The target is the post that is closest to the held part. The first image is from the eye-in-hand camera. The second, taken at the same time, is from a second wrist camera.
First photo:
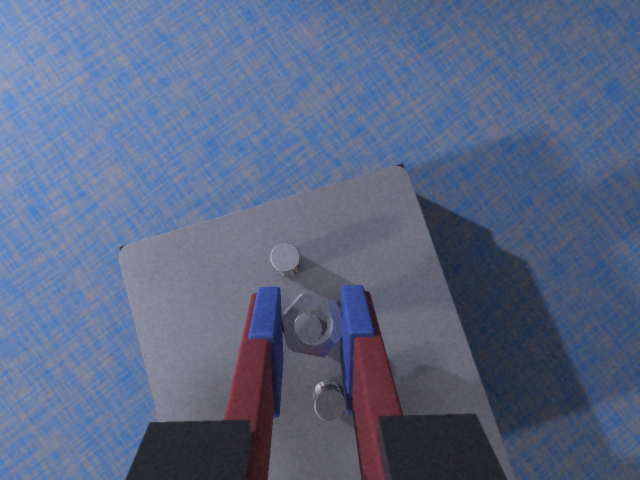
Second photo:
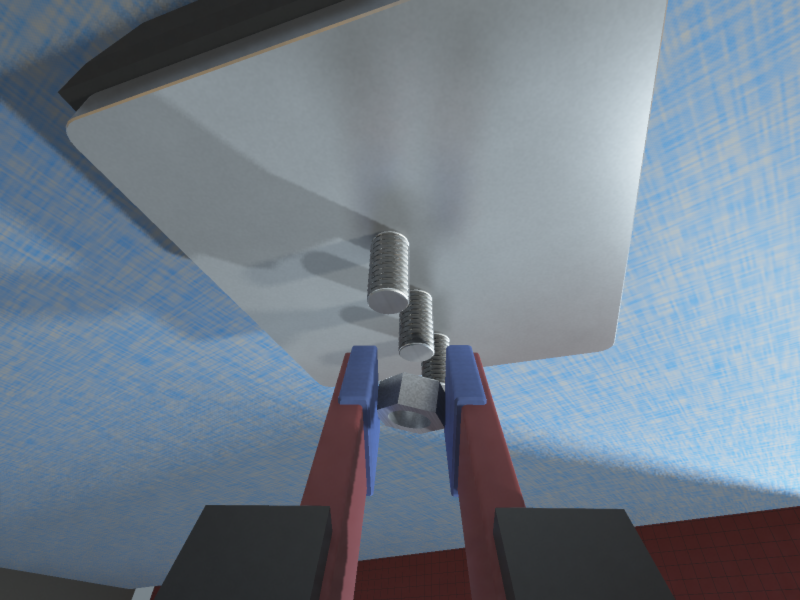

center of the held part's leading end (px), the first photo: (309, 324)
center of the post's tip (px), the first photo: (307, 329)
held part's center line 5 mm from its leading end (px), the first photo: (311, 324)
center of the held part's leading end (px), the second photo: (414, 388)
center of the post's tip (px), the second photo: (416, 353)
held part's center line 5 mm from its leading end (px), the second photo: (411, 406)
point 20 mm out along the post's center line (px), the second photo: (417, 425)
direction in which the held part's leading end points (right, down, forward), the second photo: [0.17, -0.79, 0.59]
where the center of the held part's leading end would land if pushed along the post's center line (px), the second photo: (414, 357)
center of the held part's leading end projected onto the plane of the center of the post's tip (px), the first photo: (309, 323)

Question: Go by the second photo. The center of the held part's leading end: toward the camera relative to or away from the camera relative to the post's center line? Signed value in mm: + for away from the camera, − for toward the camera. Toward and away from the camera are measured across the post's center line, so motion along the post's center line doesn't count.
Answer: 1.9

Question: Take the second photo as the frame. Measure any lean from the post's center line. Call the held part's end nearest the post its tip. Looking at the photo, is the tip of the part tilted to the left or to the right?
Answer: To the right.

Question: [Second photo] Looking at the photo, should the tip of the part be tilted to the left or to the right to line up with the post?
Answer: To the left.

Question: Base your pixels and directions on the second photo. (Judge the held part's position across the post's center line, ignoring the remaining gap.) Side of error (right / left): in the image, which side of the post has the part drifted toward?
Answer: Left

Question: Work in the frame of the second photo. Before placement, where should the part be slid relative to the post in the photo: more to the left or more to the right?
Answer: It should be slid more to the right.

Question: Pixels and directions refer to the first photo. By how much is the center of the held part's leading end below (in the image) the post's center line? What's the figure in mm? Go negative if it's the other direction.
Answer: -1.9

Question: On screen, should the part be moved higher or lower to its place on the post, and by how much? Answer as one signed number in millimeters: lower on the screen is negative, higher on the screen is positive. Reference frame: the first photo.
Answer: -1.9 mm
